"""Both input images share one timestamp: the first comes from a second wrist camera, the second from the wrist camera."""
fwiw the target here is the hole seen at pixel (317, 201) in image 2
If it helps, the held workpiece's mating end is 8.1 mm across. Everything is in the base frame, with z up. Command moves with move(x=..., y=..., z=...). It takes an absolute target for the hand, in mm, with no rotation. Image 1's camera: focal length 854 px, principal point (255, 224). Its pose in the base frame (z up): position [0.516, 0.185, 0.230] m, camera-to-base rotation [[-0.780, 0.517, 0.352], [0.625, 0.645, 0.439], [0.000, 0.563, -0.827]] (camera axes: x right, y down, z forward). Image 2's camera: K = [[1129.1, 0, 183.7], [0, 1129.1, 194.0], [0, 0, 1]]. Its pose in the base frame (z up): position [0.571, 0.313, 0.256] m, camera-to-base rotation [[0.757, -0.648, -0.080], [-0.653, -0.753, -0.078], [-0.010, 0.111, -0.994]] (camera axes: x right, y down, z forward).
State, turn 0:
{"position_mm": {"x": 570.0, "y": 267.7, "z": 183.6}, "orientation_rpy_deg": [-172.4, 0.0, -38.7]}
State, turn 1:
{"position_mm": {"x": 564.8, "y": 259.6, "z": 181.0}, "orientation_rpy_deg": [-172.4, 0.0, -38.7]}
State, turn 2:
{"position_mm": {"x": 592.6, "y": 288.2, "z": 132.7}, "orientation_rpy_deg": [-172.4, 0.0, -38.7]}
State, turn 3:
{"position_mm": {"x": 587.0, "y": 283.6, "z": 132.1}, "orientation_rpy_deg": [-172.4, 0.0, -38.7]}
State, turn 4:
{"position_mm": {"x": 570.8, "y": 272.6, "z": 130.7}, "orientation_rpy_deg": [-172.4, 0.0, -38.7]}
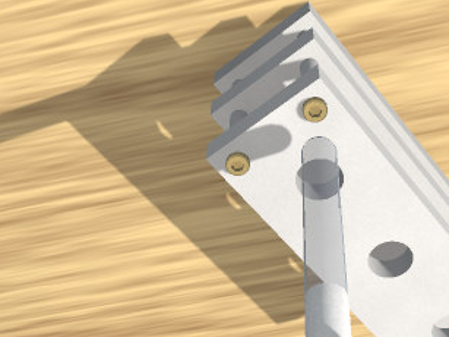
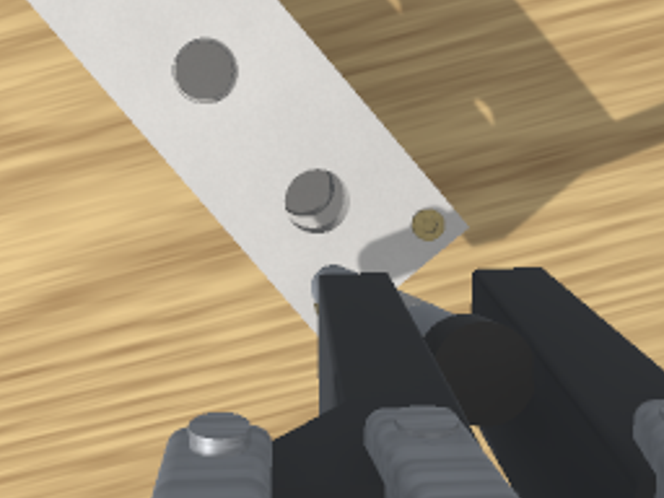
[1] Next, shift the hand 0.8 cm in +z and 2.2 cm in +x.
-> move(x=592.8, y=272.6, z=138.7)
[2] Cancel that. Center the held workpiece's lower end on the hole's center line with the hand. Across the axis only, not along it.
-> move(x=578.6, y=284.5, z=130.7)
